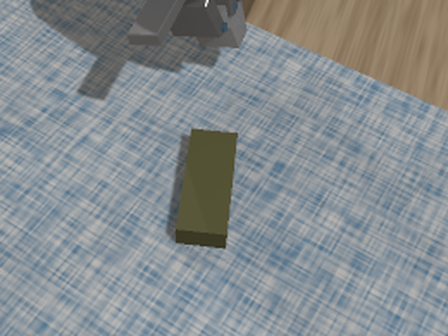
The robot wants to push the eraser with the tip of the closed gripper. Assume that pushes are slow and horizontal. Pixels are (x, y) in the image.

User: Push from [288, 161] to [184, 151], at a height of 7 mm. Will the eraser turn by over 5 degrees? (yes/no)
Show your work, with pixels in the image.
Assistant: In the image, it goes mostly left.
The center of mass is at [207, 186].
The push's line passes above the center of mass.
Pushing left, above the center of mass, turns it counterclockwise.
Answer: yes
